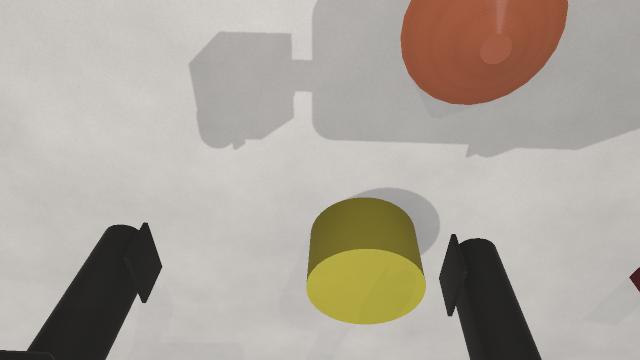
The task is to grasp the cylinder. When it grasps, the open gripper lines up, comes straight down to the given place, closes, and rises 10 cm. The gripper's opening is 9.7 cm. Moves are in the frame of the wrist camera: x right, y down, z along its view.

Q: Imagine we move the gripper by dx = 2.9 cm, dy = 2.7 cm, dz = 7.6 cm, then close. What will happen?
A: It's held firmly, and lifts cleanly.

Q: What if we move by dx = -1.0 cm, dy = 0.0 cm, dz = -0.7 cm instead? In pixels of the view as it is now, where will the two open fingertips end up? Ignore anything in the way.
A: [115, 248] and [420, 261]
